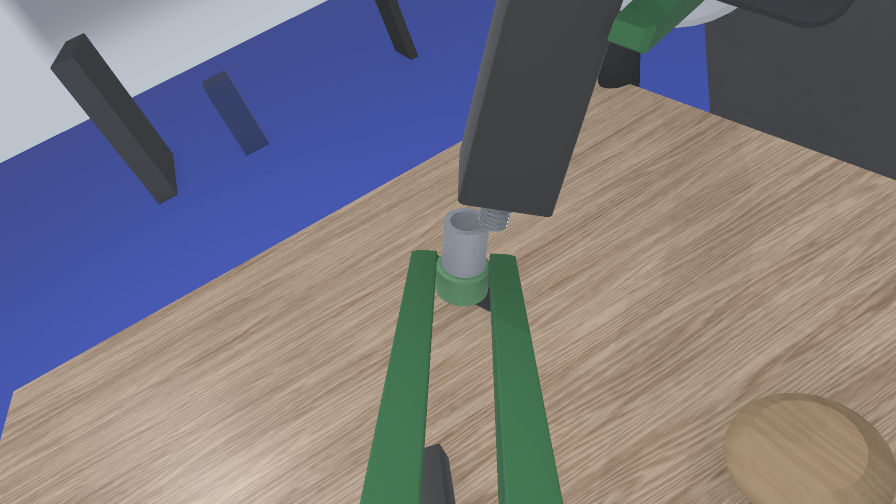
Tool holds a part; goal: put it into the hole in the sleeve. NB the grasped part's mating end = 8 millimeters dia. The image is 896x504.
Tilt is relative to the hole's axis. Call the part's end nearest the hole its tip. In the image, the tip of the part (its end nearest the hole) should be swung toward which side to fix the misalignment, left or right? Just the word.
right
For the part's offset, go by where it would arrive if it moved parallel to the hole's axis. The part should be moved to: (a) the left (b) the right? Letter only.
a
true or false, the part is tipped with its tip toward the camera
false
